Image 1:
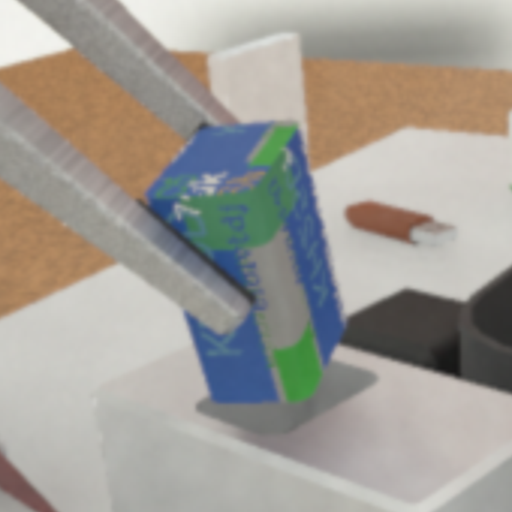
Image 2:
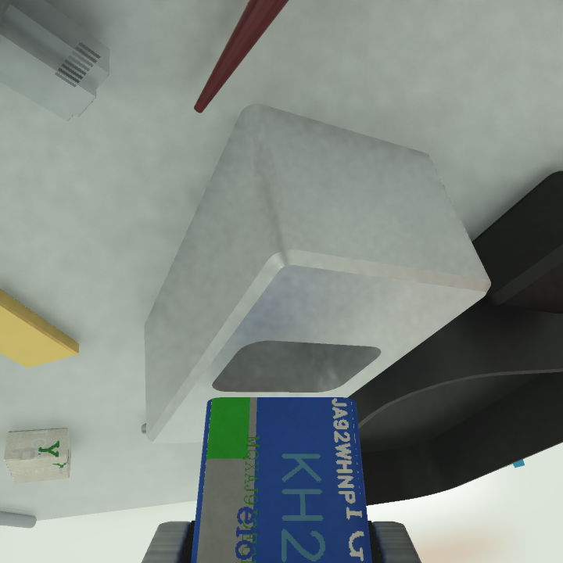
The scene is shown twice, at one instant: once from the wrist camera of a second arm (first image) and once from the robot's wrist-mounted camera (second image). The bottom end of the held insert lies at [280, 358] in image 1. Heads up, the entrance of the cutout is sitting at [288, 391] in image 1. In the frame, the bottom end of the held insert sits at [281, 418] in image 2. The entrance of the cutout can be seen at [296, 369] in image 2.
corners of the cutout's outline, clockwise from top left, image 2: [247, 339], [390, 347], [333, 392], [205, 391]
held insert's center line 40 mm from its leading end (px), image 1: [230, 175]
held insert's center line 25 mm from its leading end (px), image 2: [281, 549]
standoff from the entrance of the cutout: 10.0 mm
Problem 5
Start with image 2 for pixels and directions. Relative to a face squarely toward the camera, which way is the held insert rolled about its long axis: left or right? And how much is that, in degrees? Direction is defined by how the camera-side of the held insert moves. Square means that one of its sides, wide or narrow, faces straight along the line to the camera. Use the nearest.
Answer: 0°
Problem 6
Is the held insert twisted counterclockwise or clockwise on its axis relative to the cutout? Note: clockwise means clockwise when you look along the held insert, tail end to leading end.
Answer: counterclockwise
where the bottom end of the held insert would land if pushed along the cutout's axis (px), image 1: [285, 403]
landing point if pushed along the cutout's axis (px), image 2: [274, 375]
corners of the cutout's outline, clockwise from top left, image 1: [184, 408], [300, 349], [389, 376], [274, 440]
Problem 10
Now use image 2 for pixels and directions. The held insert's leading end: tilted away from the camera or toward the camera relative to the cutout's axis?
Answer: away
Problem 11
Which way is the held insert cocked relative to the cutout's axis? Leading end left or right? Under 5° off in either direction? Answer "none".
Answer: right
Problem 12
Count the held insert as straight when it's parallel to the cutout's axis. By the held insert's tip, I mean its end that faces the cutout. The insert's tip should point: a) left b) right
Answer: a
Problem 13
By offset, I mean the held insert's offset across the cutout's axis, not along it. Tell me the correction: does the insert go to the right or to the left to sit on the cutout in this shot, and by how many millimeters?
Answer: To the right, 5.3 millimeters
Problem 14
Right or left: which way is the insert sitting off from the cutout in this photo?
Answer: left
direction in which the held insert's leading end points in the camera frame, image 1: [0.18, 0.82, 0.55]
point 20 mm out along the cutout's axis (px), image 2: [315, 460]
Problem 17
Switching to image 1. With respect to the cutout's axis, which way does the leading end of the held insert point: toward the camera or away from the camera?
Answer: away
